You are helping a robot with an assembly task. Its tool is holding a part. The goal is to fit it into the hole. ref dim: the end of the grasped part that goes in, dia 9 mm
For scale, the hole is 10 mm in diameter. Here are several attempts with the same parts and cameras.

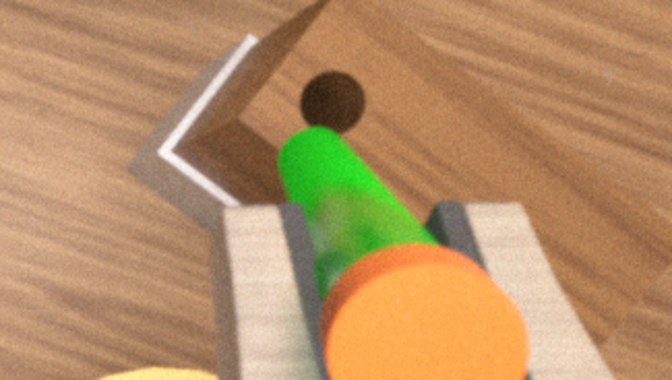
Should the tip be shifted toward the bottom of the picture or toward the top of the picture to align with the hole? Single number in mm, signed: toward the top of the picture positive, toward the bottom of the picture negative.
6.9
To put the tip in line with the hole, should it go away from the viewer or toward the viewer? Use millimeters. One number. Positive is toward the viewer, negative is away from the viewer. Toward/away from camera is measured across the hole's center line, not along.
-14.8
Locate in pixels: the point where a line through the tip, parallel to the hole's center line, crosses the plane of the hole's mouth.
(253, 176)

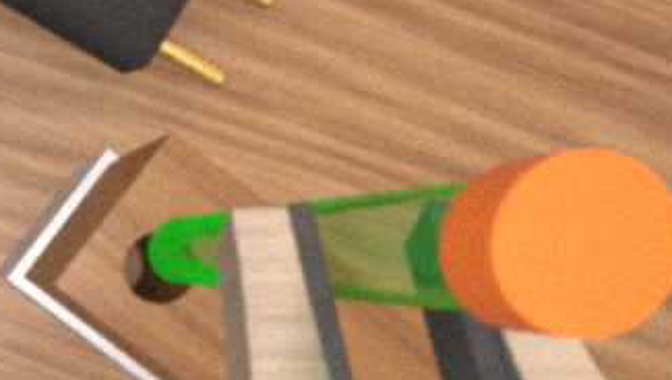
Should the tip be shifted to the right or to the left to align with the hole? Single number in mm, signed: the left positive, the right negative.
2.2
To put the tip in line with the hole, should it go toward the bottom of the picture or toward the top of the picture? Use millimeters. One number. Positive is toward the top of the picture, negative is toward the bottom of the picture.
-2.4
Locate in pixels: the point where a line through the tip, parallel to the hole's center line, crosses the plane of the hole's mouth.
(176, 250)

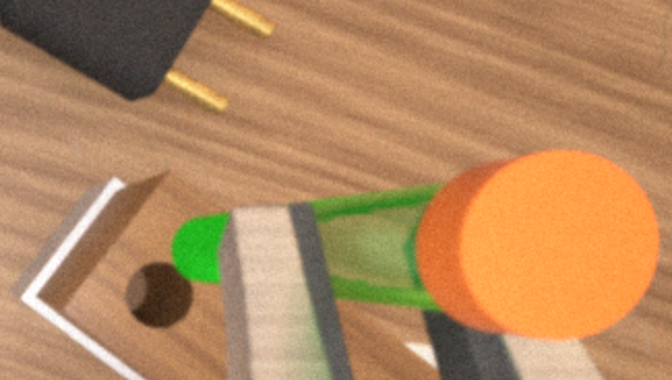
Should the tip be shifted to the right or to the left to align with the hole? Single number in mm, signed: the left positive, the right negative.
2.8
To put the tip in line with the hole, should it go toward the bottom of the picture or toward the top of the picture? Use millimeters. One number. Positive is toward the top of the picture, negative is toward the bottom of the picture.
-6.8
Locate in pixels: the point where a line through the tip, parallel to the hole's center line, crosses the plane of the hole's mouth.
(179, 249)

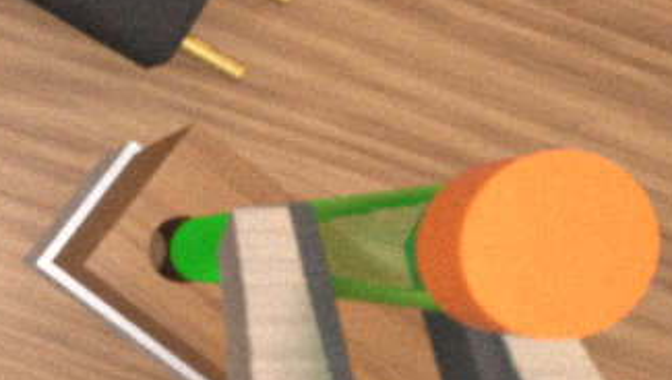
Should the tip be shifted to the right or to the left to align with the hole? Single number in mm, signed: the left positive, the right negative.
0.0
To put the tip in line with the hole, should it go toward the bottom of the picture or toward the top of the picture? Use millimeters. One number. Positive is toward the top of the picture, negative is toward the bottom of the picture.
0.0
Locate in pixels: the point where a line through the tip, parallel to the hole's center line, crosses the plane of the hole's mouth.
(183, 249)

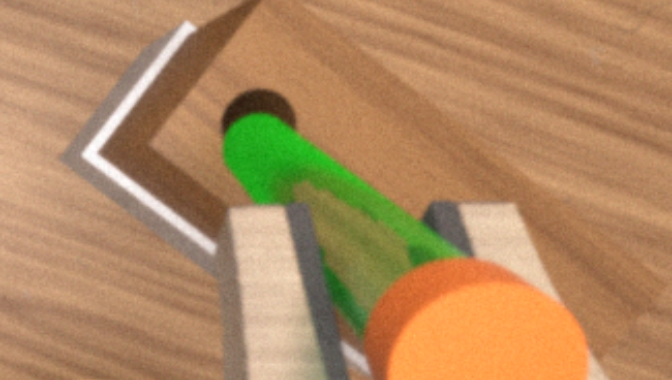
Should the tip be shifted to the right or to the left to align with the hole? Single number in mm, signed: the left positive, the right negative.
-0.5
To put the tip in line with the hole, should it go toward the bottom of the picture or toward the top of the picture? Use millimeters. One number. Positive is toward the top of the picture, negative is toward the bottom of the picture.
2.8
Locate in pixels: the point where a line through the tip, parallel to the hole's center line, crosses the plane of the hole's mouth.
(253, 147)

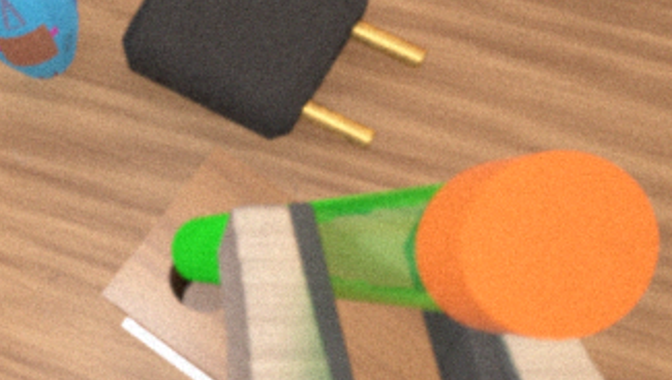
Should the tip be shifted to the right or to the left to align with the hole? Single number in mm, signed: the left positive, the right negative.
0.0
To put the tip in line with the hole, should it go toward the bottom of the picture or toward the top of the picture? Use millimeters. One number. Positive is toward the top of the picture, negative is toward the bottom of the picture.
-3.0
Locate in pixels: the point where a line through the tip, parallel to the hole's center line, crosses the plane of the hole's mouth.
(205, 255)

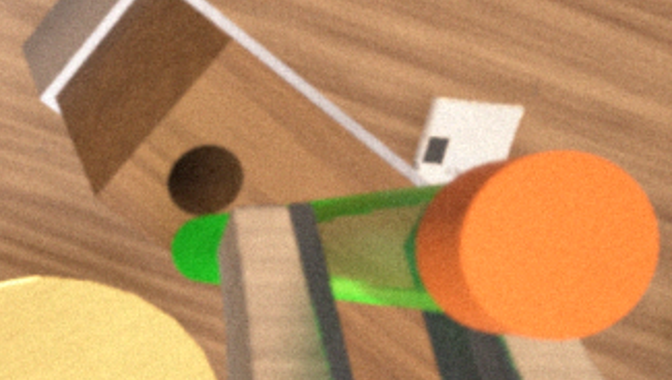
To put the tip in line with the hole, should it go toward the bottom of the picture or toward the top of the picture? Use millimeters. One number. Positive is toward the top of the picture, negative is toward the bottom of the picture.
8.9
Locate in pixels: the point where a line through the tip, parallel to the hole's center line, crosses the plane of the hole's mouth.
(199, 243)

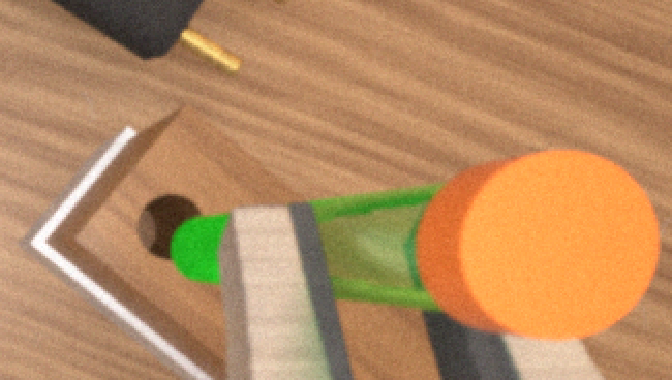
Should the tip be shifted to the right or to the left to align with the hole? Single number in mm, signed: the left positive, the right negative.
0.6
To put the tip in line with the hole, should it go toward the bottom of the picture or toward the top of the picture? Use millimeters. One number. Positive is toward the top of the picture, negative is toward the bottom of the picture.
3.4
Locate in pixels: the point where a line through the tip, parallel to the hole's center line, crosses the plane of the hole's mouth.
(174, 249)
